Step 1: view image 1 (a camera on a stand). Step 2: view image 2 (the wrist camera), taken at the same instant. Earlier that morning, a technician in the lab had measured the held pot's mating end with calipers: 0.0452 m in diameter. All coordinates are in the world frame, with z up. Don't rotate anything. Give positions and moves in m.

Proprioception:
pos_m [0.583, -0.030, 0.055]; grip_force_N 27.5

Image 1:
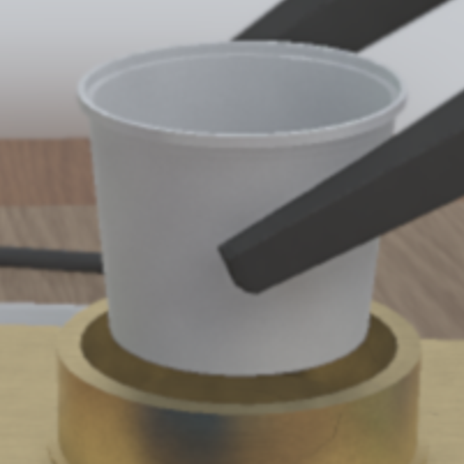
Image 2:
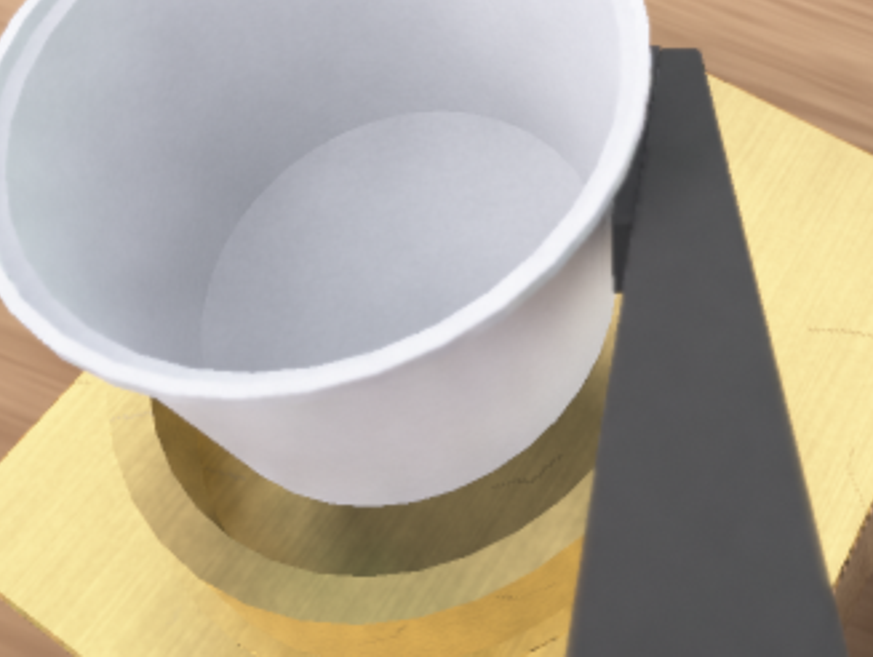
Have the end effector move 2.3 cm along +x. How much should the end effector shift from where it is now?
[0.023, 0.000, 0.000]
